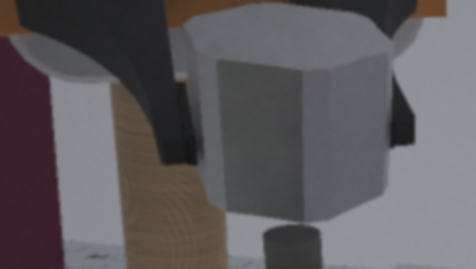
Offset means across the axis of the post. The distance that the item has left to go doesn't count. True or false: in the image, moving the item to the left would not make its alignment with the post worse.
True

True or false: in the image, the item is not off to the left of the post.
True

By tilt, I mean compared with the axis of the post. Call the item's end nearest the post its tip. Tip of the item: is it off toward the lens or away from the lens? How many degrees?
Away from the lens, 9.5°

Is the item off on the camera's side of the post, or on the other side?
the other side

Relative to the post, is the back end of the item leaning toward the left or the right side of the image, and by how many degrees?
Toward the right side, 2.3 degrees
